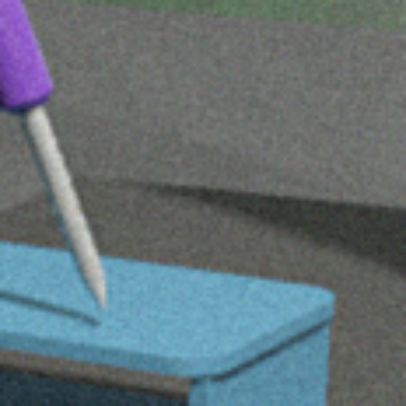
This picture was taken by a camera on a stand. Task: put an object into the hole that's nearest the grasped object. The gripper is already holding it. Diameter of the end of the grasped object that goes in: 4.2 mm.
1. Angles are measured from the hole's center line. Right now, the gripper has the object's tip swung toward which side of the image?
Right

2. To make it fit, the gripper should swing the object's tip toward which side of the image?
Left

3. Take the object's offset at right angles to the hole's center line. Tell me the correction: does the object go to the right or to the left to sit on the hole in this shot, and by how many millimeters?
To the left, 3.1 millimeters

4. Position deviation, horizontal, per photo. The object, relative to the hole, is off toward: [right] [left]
Right
